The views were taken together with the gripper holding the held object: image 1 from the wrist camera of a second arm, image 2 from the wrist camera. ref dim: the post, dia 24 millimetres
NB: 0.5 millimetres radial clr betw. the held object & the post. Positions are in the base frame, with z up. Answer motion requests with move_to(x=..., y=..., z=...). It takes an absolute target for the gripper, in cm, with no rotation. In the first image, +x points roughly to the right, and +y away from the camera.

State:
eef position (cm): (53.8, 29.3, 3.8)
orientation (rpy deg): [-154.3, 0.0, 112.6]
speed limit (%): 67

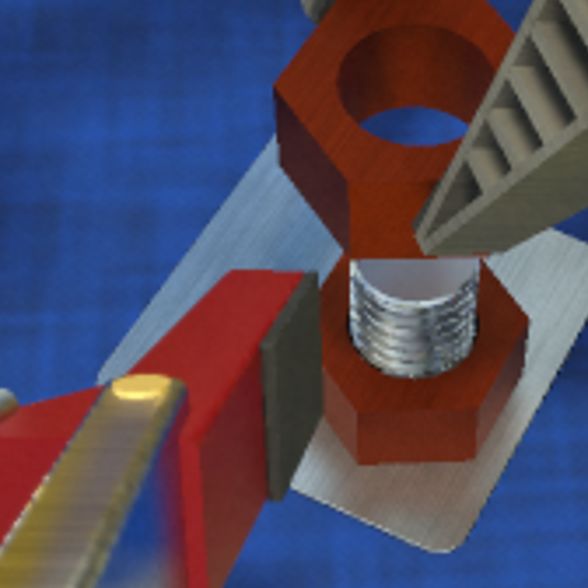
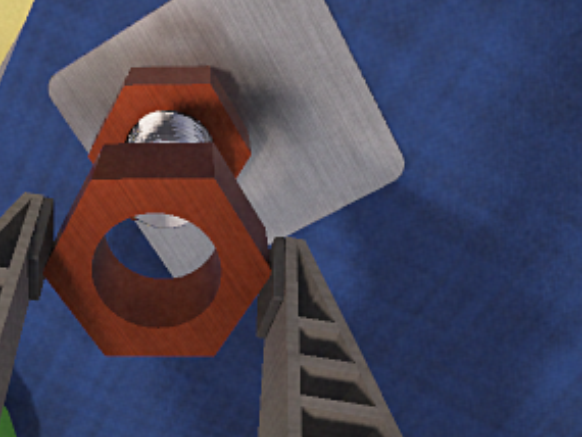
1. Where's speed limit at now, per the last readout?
67%
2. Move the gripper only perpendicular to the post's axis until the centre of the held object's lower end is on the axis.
move_to(x=53.8, y=29.3, z=3.8)
